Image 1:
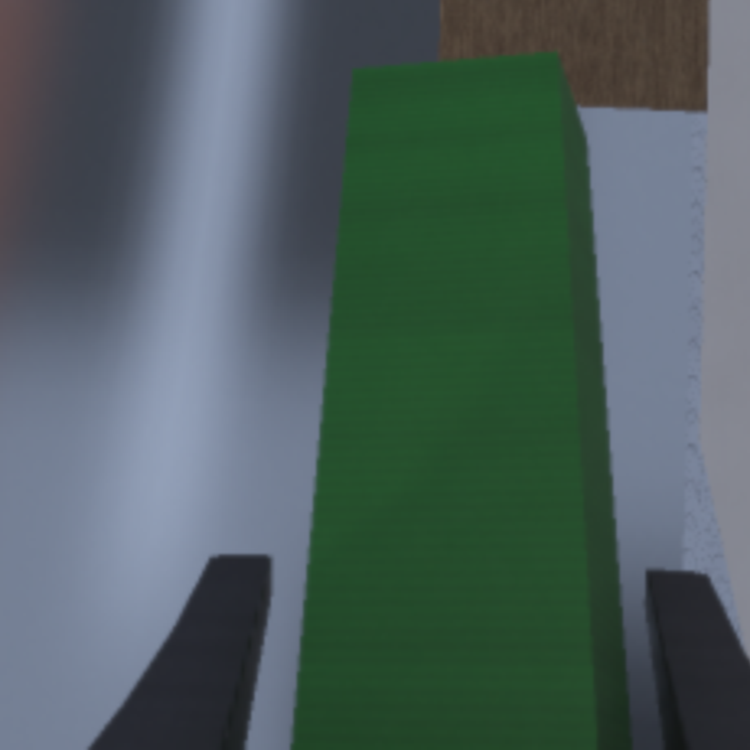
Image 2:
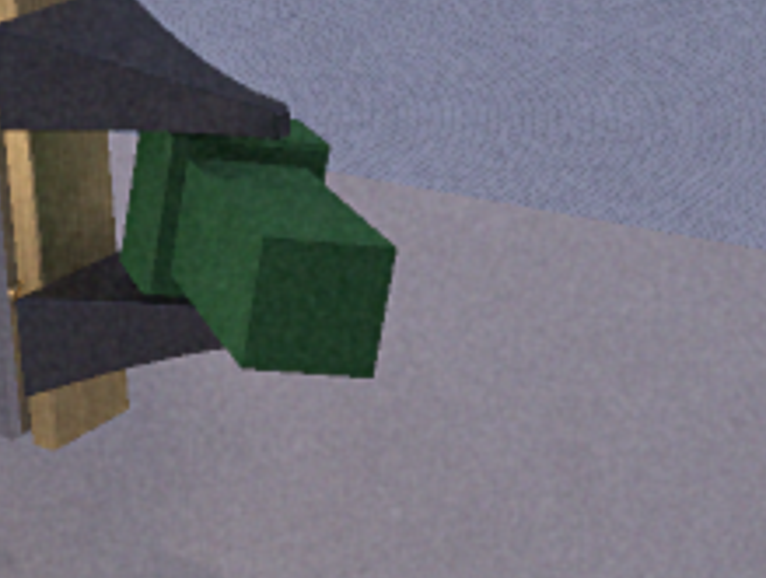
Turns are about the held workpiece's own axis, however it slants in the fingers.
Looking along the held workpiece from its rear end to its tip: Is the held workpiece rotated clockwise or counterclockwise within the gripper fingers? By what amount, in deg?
Counterclockwise, 12.7°
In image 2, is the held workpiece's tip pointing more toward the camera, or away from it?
Toward
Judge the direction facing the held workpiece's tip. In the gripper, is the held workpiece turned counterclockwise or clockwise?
Clockwise
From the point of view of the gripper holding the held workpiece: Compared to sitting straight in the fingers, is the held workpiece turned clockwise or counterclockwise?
Counterclockwise
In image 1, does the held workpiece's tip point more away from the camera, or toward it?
Away
